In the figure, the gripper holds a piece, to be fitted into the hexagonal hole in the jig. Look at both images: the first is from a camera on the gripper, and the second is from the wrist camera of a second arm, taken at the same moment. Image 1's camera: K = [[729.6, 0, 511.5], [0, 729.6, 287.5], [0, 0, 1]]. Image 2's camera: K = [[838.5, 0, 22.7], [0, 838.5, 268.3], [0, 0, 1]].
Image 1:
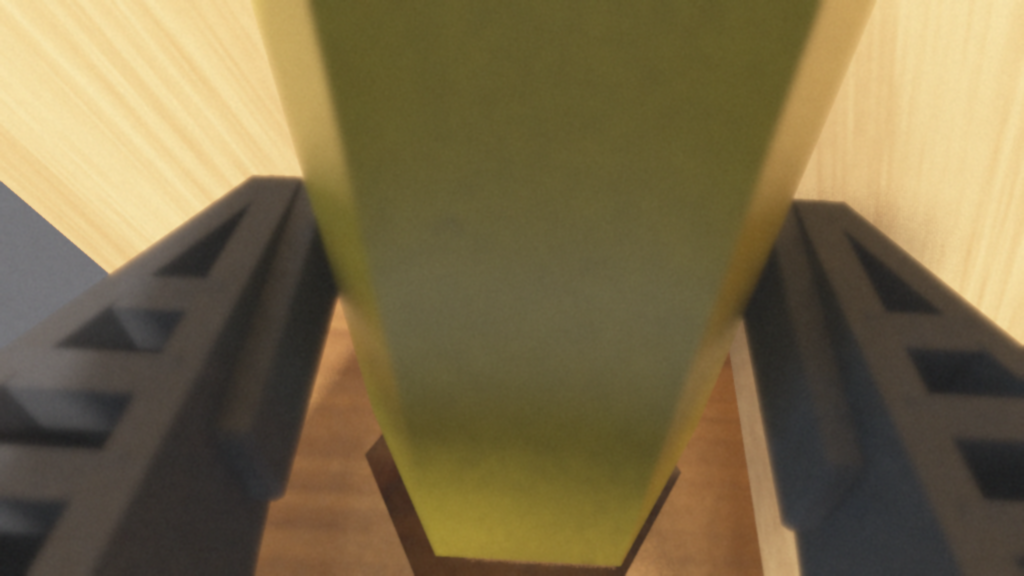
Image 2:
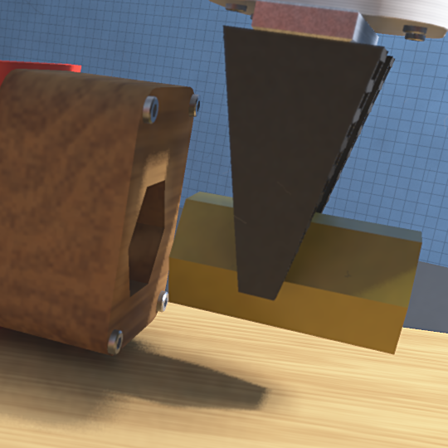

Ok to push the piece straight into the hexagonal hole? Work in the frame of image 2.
Not yet. Shift the piece 0.10 cm farther from the camera. Then push it straight in.
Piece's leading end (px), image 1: (533, 418)
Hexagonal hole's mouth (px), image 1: (522, 463)
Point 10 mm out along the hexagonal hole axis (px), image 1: (523, 421)
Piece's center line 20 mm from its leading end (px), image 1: (539, 300)
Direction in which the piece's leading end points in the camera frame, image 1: [0.00, 0.62, 0.78]
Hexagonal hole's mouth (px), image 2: (147, 237)
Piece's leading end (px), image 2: (184, 245)
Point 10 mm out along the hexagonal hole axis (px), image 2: (181, 244)
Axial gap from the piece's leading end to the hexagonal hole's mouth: 1.10 cm
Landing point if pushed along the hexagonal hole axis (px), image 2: (146, 238)
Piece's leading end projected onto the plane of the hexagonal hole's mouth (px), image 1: (530, 464)
